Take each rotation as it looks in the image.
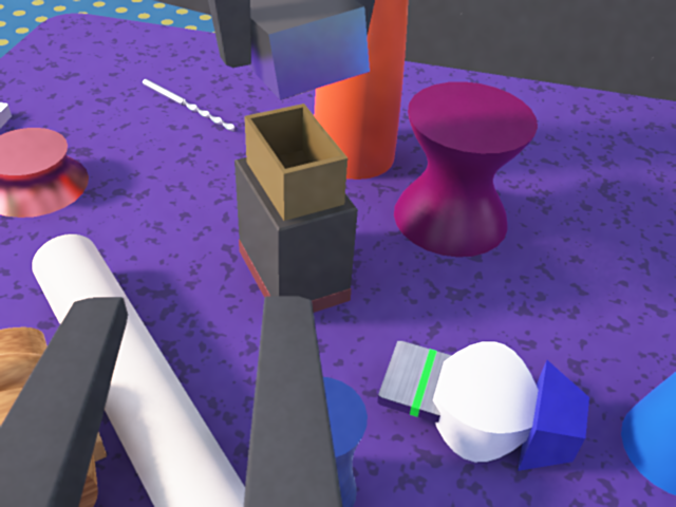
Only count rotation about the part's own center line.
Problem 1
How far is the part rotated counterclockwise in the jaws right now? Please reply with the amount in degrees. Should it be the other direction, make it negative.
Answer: 0
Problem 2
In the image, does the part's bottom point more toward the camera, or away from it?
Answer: Away
